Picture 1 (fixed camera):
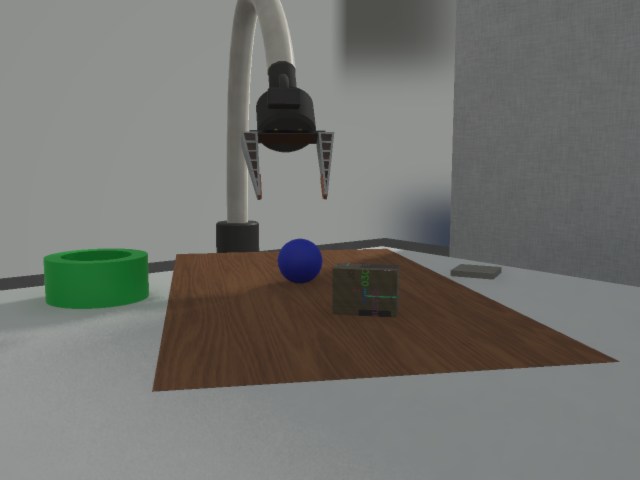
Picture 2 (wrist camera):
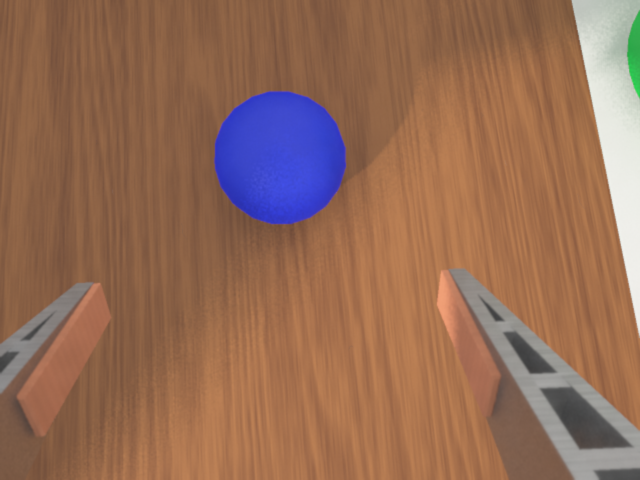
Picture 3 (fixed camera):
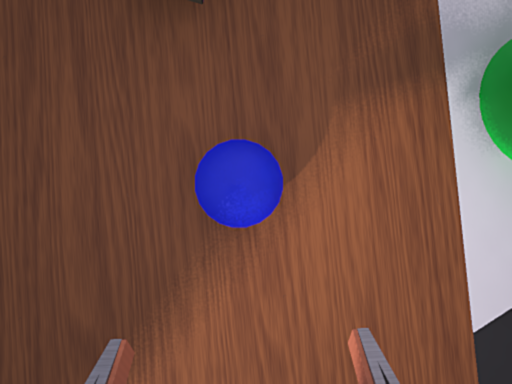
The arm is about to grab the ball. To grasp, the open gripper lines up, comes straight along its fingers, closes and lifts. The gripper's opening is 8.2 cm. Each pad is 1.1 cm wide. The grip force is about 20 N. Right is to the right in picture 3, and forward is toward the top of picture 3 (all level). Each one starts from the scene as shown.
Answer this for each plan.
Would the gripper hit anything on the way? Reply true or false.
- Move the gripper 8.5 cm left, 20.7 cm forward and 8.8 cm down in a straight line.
true
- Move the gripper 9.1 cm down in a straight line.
false
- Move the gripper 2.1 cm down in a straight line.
false
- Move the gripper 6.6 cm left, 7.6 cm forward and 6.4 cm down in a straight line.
true
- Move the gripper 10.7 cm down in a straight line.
true
